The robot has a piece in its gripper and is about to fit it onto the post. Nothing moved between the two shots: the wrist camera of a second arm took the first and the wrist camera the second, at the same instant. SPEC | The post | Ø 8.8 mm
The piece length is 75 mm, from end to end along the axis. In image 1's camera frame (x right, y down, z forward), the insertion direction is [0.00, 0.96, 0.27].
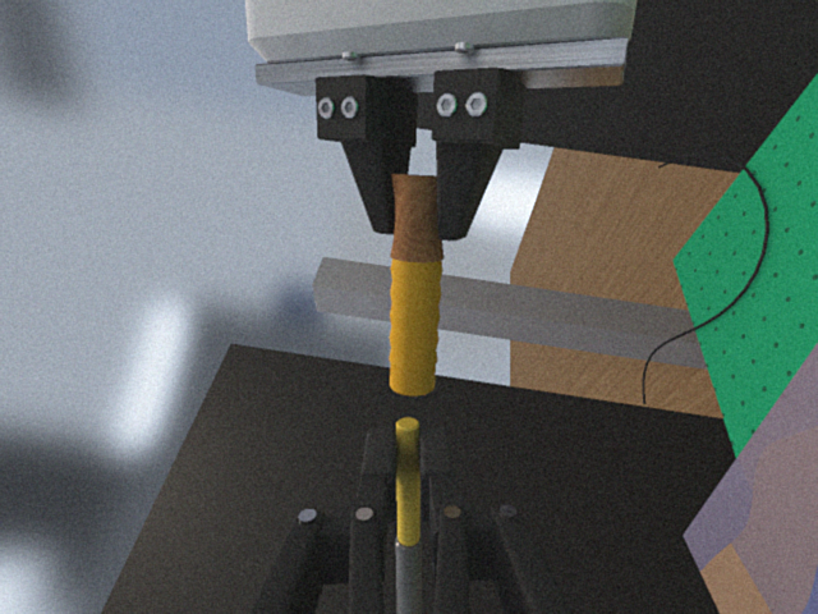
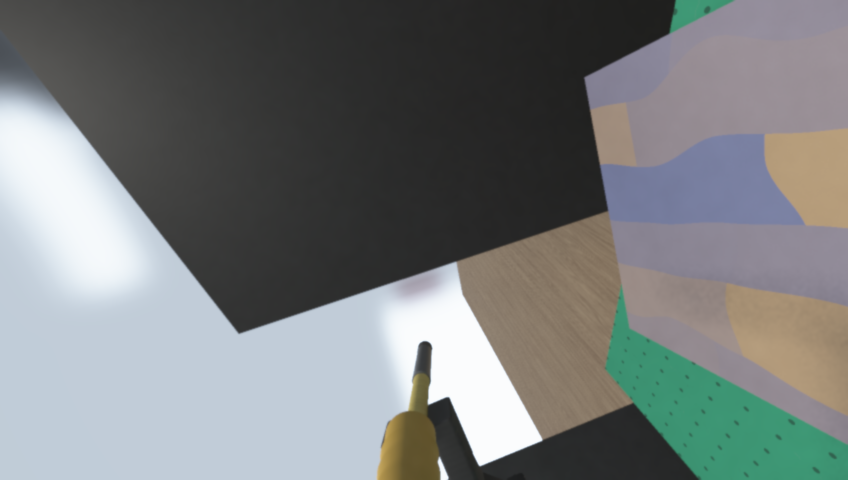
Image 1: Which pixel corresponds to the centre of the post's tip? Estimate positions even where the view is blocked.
(407, 422)
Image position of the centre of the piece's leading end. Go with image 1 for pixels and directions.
(412, 385)
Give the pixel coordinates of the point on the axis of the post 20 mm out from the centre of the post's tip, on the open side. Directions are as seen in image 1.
(407, 372)
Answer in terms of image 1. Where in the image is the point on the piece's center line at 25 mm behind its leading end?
(414, 322)
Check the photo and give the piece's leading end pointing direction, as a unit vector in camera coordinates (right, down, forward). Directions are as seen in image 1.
[-0.04, 0.95, 0.31]
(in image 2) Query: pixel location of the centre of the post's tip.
(415, 435)
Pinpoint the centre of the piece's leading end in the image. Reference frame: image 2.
(410, 435)
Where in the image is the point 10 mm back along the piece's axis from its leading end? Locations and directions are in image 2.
(409, 454)
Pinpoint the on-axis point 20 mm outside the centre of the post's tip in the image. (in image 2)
(411, 471)
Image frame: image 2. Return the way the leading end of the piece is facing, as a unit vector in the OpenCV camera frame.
[-0.02, 0.00, 1.00]
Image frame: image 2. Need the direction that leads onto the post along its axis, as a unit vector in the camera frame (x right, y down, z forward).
[0.04, 0.03, 1.00]
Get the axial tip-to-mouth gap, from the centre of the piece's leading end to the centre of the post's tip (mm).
12.0
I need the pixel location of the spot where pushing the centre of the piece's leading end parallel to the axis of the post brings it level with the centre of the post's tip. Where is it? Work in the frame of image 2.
(412, 417)
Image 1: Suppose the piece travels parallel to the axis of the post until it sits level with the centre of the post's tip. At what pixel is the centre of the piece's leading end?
(412, 413)
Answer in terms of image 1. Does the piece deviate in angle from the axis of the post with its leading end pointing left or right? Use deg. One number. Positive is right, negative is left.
-2
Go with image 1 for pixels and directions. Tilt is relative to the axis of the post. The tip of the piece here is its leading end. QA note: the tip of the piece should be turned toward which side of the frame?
Right
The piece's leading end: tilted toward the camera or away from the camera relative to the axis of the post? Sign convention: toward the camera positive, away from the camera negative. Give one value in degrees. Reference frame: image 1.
-3
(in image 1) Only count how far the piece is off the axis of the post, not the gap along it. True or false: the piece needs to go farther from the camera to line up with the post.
False
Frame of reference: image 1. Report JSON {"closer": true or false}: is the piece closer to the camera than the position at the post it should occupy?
{"closer": false}
